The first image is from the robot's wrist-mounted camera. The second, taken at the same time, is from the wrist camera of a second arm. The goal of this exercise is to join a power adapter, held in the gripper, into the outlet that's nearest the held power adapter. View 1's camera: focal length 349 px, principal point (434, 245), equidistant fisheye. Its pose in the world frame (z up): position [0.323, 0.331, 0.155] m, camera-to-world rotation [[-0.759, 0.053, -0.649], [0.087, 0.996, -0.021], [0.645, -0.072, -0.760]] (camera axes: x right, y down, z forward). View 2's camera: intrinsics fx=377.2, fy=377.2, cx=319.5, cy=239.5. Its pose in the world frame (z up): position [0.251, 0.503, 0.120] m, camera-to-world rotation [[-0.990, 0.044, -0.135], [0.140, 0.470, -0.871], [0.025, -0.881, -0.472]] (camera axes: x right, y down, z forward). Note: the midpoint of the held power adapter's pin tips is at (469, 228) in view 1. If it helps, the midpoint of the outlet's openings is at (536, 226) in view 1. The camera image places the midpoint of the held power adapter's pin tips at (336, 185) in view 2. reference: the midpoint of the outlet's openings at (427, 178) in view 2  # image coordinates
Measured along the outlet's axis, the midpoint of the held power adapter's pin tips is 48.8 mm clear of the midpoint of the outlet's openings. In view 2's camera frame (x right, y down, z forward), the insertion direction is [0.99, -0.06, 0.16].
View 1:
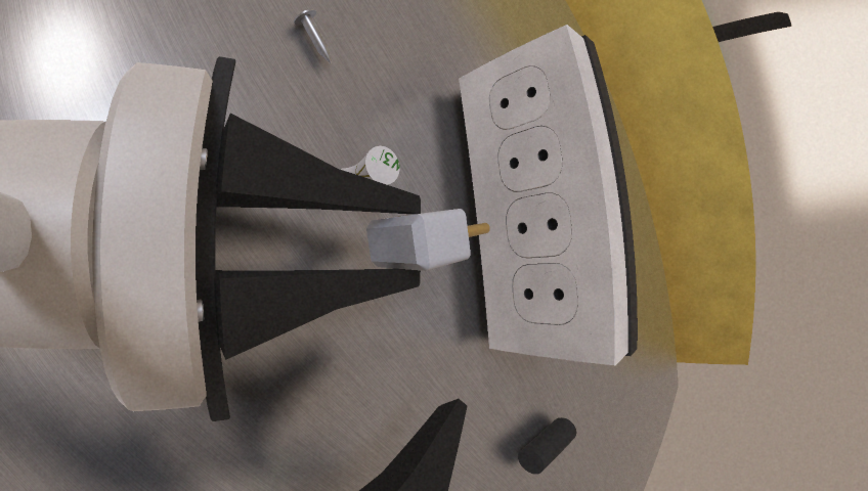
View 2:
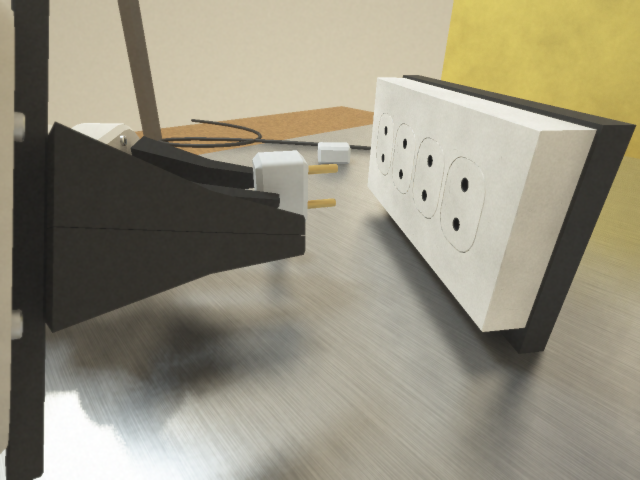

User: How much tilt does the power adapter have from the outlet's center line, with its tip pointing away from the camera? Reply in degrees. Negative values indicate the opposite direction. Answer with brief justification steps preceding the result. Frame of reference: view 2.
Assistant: If it were straight, the power adapter would be seen about 78° from end-on
It's seen about 74° from end-on
Its tail end leans 78 - 74 = 4° towards the camera, so its tip points away from the camera
=> 4

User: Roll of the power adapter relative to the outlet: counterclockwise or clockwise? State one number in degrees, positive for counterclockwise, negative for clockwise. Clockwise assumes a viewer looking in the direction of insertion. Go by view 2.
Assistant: -4

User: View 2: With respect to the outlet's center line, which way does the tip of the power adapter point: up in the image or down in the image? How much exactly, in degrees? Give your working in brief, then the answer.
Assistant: Tip at (336, 185)
30 mm back along its center line: (278, 190)
If it were straight, that would be at (277, 187)
The difference has a component of 2.4 px down in the image
At about 2.02 px/mm, that's 2.4 / 2.02 = 1.2 mm
Its tail end leans asin(1.2 / 30) = 2° that way, so its tip points up in the image
=> Up, 2°

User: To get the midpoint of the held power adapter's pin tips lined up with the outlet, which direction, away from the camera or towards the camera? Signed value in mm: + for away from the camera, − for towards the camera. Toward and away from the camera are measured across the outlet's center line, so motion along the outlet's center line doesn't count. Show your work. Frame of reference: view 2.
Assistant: View 2: tip at (336, 185), outlet at (427, 178)
View 1: tip at (469, 228), outlet at (536, 226)
Let g be the gap along the axis, d the offset away from view 2's camera, and s the offset downward in view 2
s ≈ 2.1 mm
In view 2 it looks 45.0 mm out along the axis: 0.91 g + 0.42 d = 45.0
In view 1 it looks -0.8 mm across the axis (down is positive): -0.92 d + 0.39 s = -0.8
Solving: g = 48.6 mm, d = 1.8 mm
=> -1.8
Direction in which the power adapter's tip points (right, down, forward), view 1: [0.75, -0.17, 0.64]
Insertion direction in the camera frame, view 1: [0.76, -0.08, 0.65]
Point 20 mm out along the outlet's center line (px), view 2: (390, 179)
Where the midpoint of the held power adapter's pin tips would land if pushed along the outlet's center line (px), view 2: (425, 182)
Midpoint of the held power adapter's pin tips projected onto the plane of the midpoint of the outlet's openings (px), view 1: (532, 224)

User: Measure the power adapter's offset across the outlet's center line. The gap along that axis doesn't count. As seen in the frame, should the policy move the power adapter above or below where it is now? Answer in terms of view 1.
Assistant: Below

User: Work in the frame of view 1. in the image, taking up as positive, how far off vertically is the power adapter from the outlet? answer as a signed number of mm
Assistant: +0.8 mm

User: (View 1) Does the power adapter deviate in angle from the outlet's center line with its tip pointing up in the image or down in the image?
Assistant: Up
